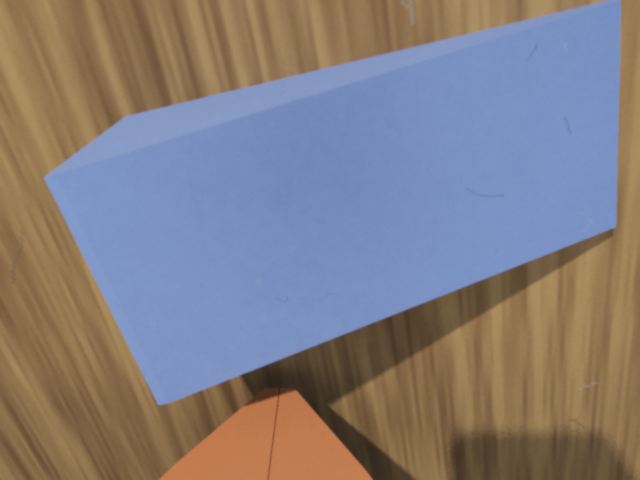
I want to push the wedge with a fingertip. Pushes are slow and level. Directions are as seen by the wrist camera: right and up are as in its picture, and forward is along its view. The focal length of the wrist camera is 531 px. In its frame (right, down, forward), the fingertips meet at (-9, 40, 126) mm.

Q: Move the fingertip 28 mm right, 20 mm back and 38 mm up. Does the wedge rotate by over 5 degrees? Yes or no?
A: Yes
